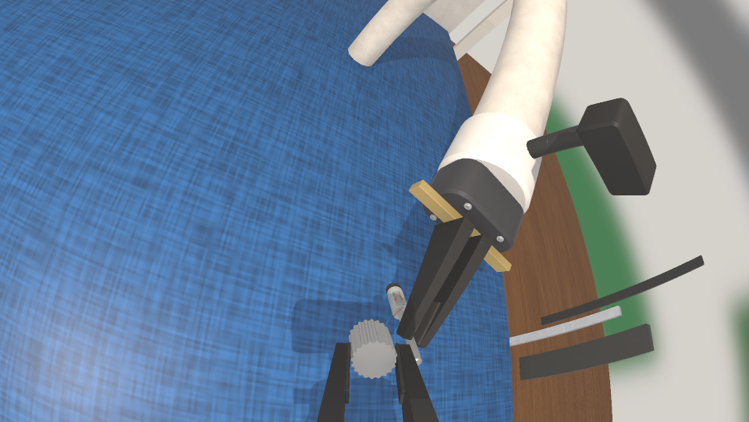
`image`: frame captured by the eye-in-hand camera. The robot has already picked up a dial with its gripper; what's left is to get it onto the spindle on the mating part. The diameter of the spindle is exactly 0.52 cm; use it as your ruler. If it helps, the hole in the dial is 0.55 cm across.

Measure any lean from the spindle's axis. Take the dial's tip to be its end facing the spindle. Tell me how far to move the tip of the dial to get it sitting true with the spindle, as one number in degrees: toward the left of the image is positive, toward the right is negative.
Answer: -2.6°
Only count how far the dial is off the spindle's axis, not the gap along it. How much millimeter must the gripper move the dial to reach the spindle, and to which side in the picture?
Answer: 20.5 mm to the right
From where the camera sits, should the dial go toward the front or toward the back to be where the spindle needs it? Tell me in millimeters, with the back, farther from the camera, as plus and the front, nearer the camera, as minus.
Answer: +26.0 mm
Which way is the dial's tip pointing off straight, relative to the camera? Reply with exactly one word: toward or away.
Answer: away
